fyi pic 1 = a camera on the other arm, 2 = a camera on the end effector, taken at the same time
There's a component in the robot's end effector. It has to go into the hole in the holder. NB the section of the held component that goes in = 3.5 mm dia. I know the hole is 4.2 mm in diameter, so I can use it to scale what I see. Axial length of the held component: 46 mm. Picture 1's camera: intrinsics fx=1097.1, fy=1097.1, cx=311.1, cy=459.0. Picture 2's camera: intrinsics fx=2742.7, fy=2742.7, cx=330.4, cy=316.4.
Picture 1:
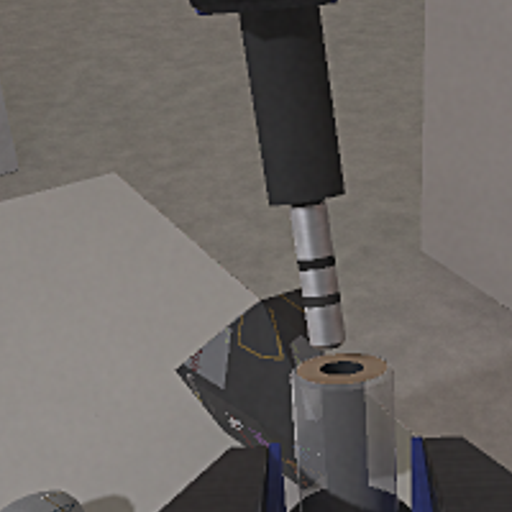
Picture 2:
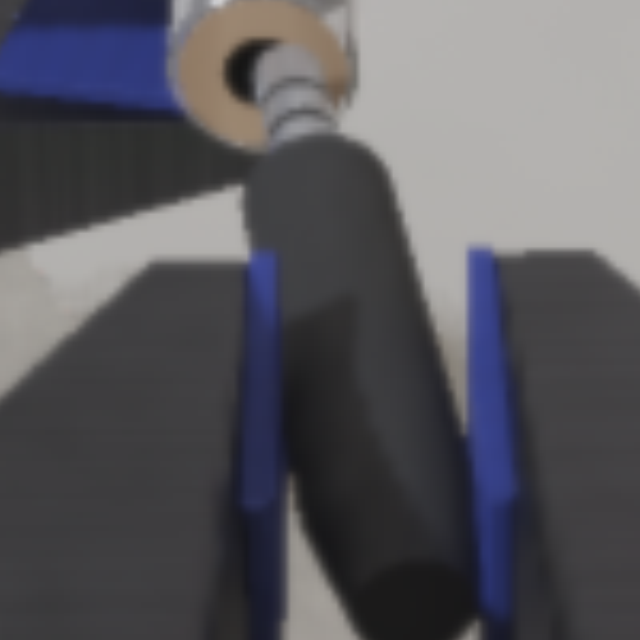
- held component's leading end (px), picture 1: (329, 346)
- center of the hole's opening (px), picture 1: (342, 368)
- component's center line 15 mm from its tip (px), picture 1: (305, 188)
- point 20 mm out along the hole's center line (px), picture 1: (331, 154)
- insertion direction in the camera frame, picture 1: [0.06, 0.91, 0.41]
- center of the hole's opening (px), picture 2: (263, 72)
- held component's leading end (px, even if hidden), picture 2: (287, 72)
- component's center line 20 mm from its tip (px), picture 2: (332, 264)
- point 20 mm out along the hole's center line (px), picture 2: (251, 298)
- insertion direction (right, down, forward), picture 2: [0.01, -0.58, 0.81]
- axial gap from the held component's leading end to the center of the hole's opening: 2 mm
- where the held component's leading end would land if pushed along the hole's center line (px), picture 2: (288, 53)
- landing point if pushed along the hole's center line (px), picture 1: (329, 364)
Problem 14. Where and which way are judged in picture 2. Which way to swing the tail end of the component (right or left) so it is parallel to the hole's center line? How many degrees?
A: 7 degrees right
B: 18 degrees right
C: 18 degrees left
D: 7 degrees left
D
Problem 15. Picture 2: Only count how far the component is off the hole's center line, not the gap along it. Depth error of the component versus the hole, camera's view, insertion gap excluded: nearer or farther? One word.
nearer
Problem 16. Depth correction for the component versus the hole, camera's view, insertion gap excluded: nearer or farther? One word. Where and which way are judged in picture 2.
farther
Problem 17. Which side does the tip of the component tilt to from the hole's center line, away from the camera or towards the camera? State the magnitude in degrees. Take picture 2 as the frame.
6 degrees away
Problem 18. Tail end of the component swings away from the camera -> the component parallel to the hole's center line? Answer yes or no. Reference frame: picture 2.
yes
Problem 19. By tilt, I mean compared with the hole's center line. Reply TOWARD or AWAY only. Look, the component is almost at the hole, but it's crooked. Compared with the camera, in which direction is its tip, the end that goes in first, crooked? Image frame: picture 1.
TOWARD
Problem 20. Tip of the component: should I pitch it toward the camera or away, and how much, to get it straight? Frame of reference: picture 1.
Away, 7°
